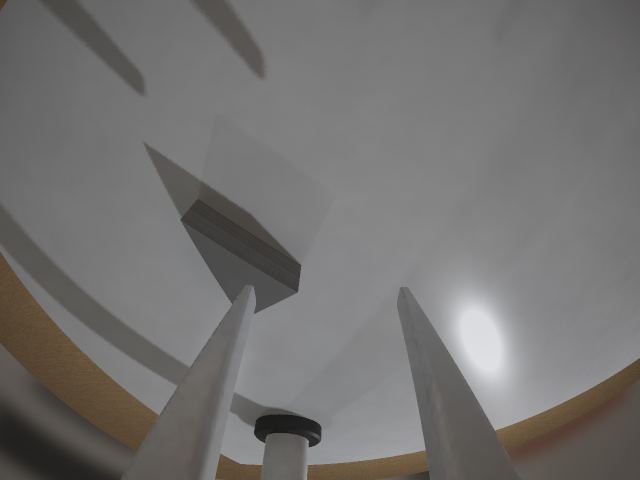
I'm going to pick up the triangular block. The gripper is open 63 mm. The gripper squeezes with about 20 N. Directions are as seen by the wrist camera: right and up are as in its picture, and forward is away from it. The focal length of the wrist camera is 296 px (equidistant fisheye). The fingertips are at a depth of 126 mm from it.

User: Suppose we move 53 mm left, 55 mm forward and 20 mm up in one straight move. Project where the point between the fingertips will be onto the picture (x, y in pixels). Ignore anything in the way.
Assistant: [240, 247]

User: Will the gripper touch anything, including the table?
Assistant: Yes

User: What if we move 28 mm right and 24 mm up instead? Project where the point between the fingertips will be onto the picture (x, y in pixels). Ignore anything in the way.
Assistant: [392, 239]

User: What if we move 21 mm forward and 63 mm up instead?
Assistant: [325, 162]
